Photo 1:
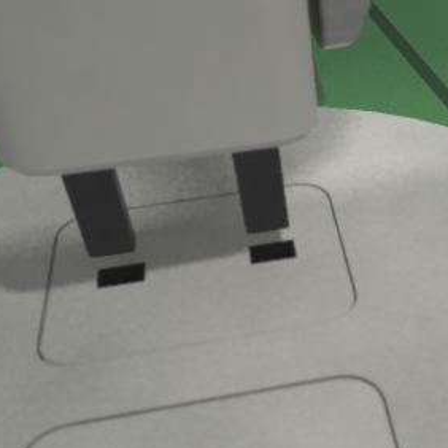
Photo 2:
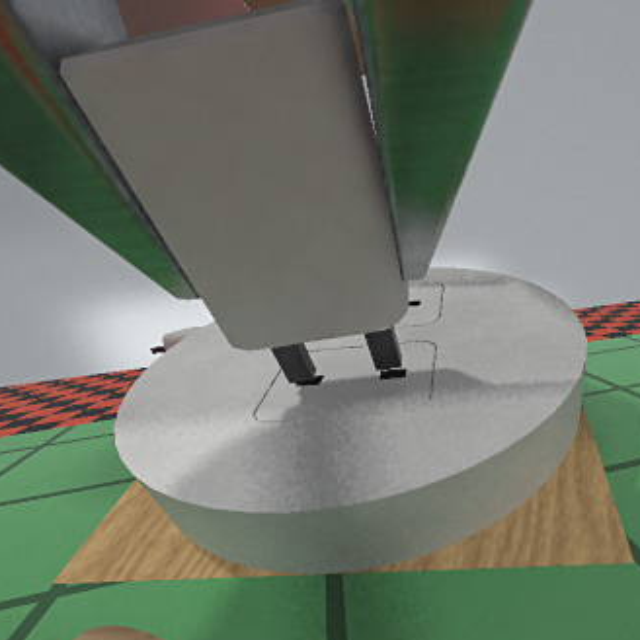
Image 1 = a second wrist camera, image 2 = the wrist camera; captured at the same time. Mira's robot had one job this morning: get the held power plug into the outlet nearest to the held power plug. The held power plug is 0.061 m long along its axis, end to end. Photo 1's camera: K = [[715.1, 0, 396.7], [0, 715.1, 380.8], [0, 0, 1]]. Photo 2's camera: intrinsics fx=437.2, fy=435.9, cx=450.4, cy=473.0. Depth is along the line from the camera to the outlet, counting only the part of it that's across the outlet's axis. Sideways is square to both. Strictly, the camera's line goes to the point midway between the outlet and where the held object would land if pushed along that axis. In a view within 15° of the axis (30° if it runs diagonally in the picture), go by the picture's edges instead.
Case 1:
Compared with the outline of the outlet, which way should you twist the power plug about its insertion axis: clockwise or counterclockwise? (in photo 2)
Twist it clockwise.
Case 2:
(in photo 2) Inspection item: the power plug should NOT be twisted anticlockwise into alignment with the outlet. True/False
True
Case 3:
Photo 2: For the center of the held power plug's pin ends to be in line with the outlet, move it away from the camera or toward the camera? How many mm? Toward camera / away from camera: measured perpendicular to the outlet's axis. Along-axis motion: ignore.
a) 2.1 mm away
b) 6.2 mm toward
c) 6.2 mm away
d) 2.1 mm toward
a
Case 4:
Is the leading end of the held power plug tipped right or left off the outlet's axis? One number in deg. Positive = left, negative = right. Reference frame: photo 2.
-4
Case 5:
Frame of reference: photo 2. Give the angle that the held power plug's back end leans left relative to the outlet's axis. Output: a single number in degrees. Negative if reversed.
4
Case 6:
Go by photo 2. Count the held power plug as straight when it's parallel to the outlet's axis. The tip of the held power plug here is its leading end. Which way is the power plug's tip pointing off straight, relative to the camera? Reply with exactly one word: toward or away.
away
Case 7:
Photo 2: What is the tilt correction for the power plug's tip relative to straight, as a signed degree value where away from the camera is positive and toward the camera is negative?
-7°
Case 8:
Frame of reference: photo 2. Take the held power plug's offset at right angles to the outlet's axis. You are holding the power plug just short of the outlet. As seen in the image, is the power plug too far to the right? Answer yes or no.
No
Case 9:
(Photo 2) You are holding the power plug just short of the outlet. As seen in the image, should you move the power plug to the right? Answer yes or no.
Yes
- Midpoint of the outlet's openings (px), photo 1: (197, 263)
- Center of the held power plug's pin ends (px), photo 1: (191, 238)
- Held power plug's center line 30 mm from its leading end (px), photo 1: (138, 12)
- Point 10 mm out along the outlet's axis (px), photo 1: (180, 205)
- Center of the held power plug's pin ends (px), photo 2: (346, 371)
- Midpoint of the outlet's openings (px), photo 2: (350, 377)
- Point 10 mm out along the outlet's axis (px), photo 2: (339, 341)
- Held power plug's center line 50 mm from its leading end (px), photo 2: (243, 121)
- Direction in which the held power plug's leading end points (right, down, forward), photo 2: [0.14, 0.62, 0.77]
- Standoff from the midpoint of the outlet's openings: 3.0 mm
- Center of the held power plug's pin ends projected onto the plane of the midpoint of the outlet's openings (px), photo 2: (349, 382)
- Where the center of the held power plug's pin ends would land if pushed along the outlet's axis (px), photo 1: (196, 254)
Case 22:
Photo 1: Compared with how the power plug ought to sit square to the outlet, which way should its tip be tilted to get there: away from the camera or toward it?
Away from the camera
